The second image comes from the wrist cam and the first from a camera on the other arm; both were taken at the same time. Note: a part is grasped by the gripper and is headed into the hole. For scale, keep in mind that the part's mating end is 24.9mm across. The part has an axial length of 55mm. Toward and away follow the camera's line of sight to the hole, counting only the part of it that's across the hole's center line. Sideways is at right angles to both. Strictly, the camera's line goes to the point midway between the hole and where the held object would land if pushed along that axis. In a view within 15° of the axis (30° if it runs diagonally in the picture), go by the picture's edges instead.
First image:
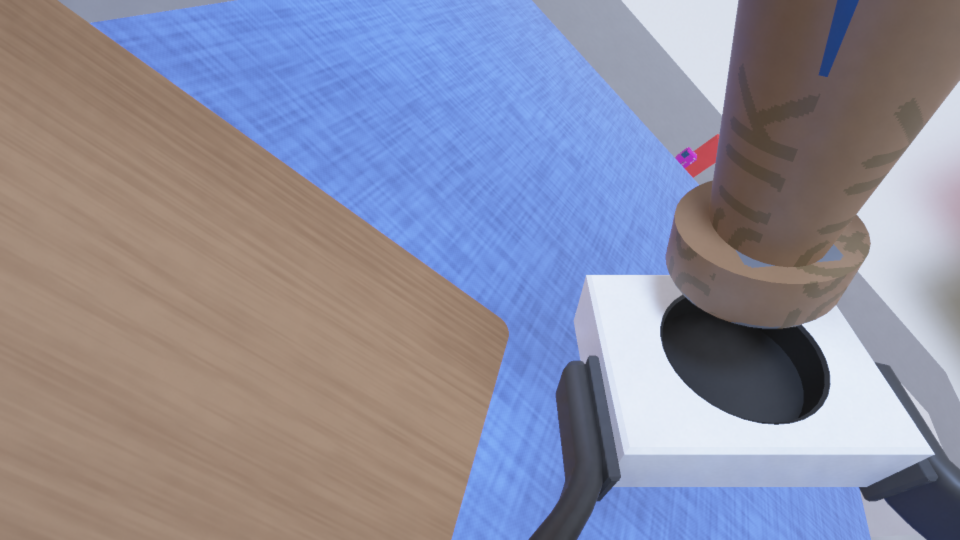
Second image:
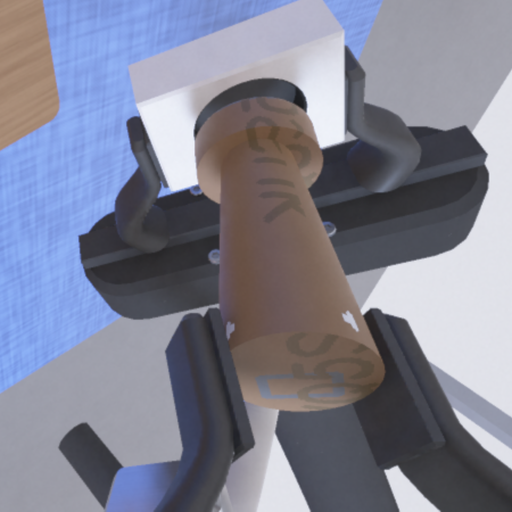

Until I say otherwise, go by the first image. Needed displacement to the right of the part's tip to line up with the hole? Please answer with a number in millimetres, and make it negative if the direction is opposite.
6.2
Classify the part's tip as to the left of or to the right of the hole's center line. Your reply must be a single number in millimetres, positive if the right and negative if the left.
-6.2
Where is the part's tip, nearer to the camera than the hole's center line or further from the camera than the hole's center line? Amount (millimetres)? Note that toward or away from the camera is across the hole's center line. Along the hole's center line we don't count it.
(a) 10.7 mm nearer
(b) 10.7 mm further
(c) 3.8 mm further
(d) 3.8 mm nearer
c
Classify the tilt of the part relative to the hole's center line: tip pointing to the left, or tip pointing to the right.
right
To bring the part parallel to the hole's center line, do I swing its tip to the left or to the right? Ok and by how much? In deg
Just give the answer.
left, 8 degrees
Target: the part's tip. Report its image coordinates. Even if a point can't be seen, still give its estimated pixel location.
(746,271)
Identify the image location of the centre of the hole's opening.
(741,348)
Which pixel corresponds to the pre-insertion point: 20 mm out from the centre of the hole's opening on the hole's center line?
(805,270)
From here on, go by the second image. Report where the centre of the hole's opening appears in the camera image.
(249,123)
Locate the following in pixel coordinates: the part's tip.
(251,139)
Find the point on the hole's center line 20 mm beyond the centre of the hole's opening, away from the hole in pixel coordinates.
(273,183)
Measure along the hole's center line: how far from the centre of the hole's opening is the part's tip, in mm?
11.9 mm
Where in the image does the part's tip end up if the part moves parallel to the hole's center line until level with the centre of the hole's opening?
(237,105)
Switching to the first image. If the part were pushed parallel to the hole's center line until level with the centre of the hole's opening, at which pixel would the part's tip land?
(717,314)
